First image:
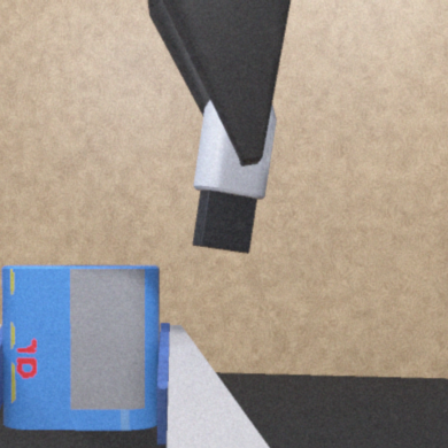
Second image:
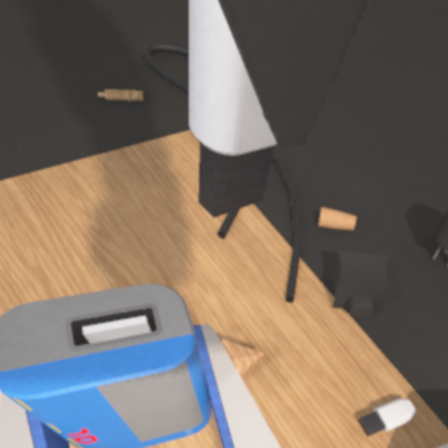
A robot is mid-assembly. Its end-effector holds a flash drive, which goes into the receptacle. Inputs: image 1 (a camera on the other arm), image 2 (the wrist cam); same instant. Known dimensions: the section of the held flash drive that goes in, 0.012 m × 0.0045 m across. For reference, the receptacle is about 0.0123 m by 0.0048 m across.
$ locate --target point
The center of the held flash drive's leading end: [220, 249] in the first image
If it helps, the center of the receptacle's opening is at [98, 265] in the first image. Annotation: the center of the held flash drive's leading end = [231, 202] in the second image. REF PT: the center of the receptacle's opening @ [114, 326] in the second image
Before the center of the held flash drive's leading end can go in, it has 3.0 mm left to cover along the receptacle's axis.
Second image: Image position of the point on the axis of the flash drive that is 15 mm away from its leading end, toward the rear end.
[241, 111]
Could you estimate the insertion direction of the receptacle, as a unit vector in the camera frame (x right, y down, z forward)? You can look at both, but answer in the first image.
[0.00, 1.00, 0.05]
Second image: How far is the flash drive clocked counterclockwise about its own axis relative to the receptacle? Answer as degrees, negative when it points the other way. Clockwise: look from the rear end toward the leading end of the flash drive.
24.3
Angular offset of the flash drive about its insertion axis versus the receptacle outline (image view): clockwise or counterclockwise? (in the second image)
counterclockwise
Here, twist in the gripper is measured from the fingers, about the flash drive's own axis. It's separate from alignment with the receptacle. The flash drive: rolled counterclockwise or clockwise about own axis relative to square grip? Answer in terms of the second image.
Counterclockwise
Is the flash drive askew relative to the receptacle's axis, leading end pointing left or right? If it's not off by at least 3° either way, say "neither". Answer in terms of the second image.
Left
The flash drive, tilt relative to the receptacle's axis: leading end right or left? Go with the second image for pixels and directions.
Left
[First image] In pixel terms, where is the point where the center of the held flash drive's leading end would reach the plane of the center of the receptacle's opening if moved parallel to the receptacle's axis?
[220, 263]
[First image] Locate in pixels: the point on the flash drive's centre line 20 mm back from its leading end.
[234, 157]
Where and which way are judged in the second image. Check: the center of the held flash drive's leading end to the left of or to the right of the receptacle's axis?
Right
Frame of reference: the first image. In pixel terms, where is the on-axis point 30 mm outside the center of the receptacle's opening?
[97, 107]
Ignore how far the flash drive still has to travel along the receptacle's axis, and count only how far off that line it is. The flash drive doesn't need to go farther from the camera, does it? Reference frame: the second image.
No, it doesn't.
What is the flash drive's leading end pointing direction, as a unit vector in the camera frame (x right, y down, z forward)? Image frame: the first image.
[-0.14, 0.99, 0.05]
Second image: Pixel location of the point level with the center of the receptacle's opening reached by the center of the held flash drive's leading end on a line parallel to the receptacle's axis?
[232, 216]
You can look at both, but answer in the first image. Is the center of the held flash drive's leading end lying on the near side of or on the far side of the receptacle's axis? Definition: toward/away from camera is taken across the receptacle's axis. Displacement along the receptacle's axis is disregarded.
Far side
